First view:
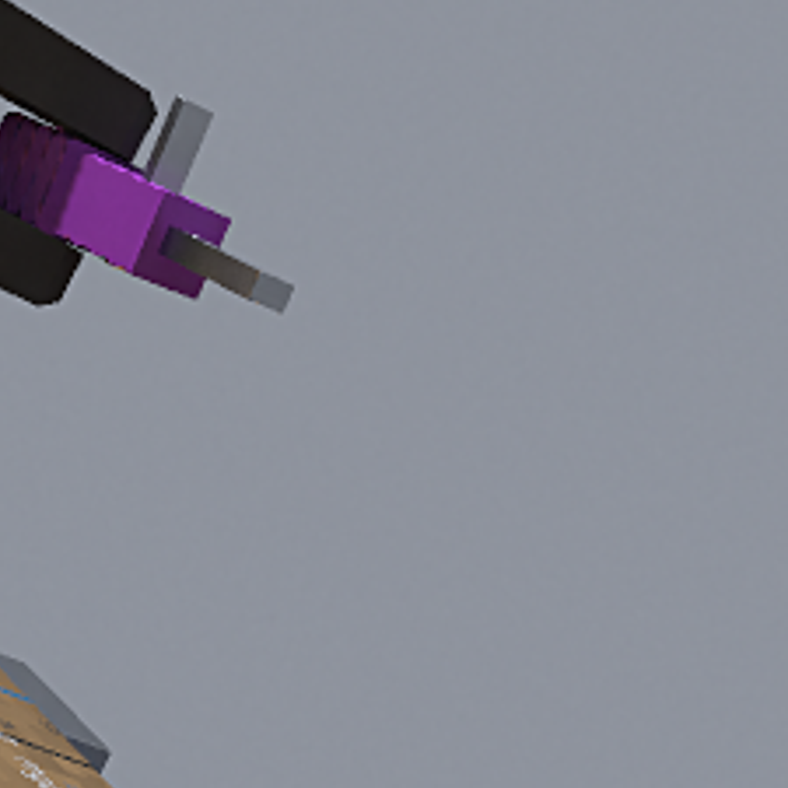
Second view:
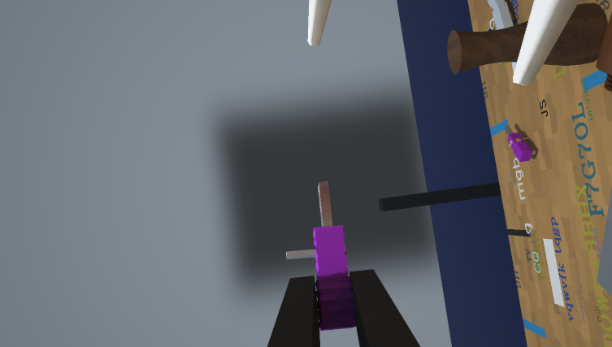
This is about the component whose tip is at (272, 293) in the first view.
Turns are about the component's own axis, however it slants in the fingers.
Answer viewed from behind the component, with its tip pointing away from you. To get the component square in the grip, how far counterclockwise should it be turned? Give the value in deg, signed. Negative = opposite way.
6.0
